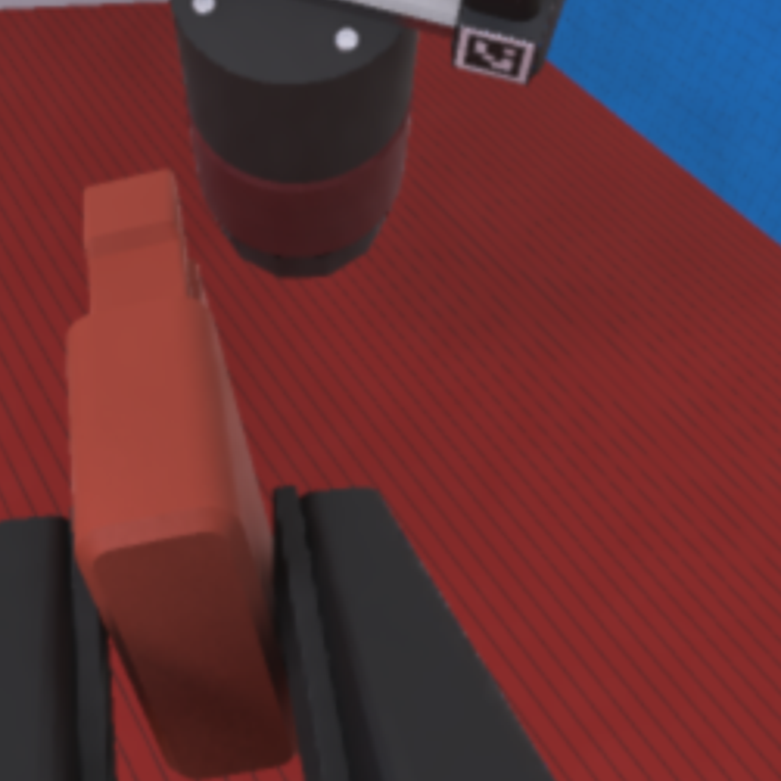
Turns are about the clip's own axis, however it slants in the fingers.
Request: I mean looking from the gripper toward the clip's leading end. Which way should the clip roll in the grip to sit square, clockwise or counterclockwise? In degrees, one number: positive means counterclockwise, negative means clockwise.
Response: -9

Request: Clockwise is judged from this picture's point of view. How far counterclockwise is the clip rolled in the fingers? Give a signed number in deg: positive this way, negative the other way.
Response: 9

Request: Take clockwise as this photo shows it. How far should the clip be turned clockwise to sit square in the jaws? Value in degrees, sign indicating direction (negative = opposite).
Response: 9

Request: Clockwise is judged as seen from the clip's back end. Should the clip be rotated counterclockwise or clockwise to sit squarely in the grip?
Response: clockwise
